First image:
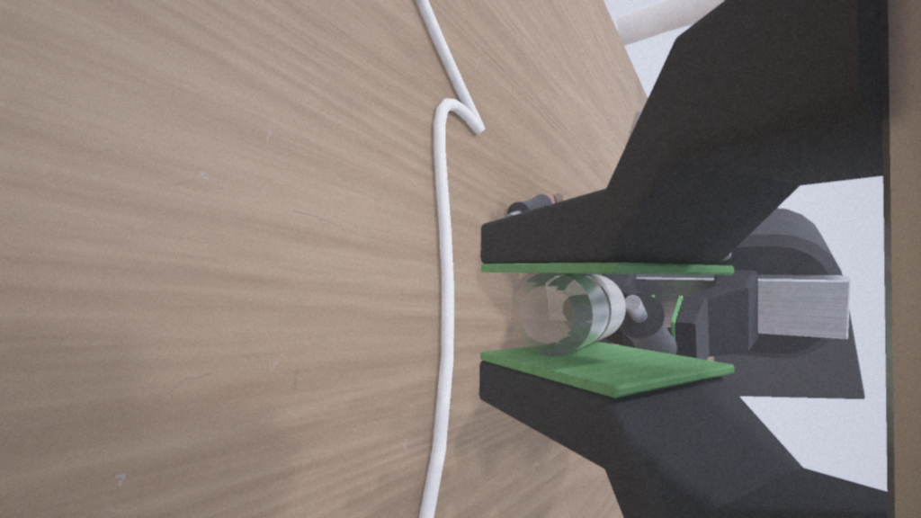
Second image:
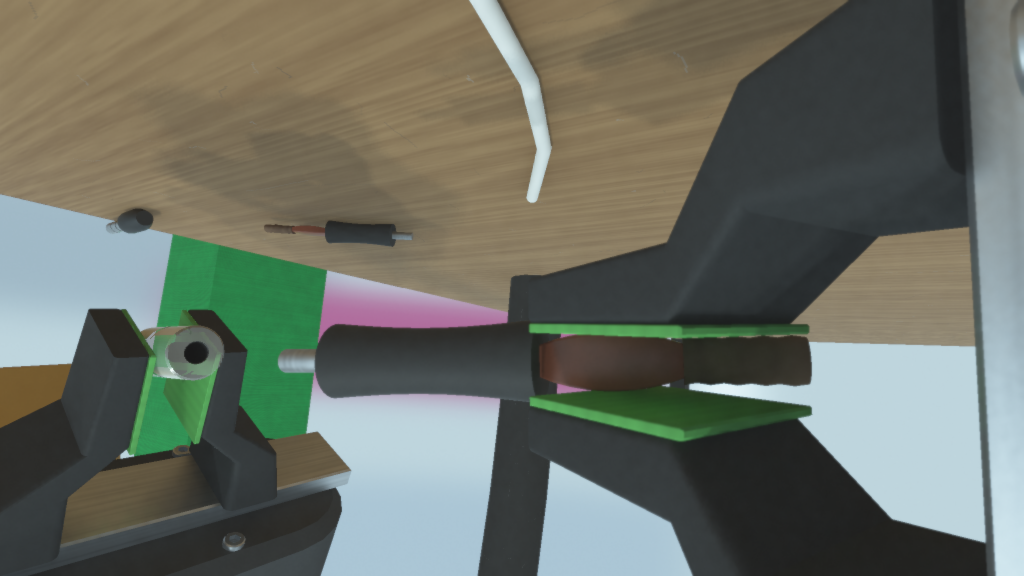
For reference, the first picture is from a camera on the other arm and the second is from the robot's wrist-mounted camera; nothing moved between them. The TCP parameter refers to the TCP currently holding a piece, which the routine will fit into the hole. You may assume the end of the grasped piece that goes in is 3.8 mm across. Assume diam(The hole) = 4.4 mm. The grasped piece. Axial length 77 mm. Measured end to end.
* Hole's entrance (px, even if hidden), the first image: (592, 306)
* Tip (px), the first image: (632, 302)
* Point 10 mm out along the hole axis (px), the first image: (605, 304)
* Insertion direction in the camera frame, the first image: [-0.50, -0.04, -0.87]
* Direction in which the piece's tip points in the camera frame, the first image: [-0.46, -0.39, -0.80]
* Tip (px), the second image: (285, 360)
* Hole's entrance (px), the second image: (196, 352)
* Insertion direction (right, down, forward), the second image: [-0.79, 0.06, 0.60]
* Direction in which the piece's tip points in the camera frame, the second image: [-0.96, 0.04, 0.29]
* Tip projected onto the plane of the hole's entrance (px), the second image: (199, 357)
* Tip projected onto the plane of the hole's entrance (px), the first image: (597, 309)
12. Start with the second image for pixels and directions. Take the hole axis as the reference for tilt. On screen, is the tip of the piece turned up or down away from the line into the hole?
down
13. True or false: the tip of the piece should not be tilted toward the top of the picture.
False
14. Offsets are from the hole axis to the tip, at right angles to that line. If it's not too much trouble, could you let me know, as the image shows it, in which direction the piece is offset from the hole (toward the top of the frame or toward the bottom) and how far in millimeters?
Toward the bottom of the frame, 0.9 mm
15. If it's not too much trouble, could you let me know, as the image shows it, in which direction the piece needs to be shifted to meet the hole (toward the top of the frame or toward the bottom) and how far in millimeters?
Toward the top of the frame, 0.9 mm
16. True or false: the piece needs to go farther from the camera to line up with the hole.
False
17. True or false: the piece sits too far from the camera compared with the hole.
True
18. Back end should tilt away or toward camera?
toward
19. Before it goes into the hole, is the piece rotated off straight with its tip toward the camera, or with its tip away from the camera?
It's rotated with its tip toward the camera.
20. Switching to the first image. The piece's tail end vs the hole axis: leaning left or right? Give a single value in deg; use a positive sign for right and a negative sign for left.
0
